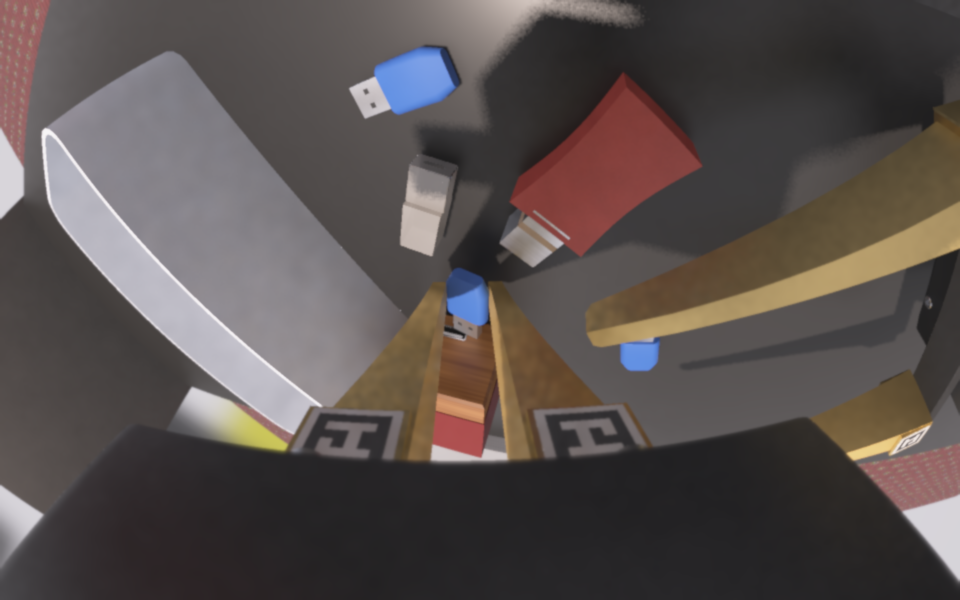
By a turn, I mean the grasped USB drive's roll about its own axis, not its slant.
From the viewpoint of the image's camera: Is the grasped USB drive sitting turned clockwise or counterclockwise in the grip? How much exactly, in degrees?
32° clockwise
